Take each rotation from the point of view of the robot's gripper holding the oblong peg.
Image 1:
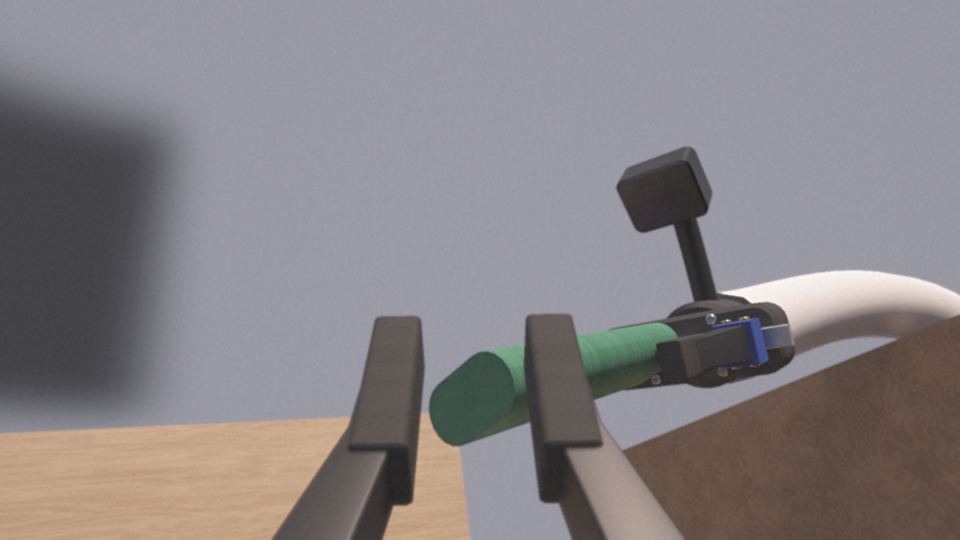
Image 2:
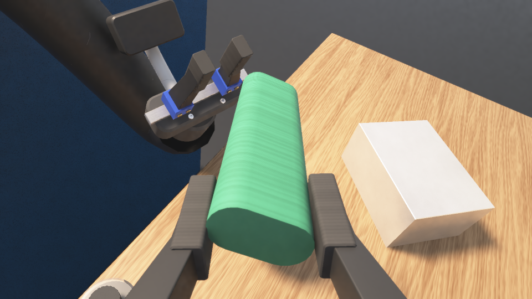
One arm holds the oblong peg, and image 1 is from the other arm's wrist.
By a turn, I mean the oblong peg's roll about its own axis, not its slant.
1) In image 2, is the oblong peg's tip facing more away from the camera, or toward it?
Away

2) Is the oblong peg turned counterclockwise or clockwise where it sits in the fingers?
Clockwise
